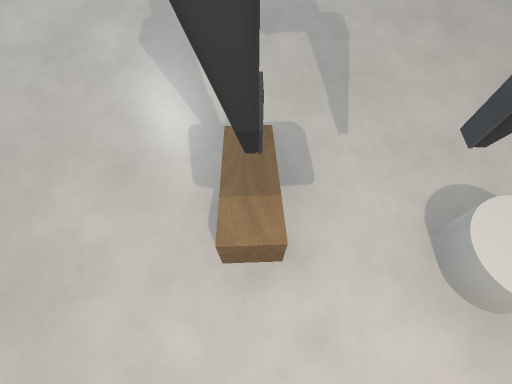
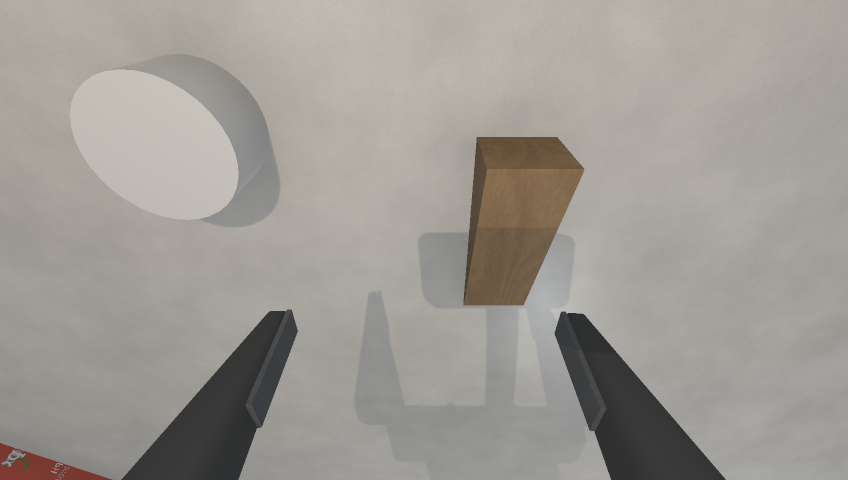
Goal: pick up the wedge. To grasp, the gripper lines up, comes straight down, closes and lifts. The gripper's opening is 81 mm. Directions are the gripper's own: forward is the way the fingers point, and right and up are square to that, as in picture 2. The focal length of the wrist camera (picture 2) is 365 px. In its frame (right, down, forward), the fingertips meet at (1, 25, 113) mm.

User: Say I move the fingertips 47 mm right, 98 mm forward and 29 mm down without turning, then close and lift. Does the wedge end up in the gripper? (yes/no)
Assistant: yes

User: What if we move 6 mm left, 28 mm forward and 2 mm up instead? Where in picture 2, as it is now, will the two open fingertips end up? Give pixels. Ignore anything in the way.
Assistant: (300, 259) and (519, 260)

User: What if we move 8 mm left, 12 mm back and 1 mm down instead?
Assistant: (254, 355) and (540, 357)

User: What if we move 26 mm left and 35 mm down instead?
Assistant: (244, 386) and (466, 388)

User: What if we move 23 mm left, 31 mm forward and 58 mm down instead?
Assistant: (290, 356) and (462, 357)
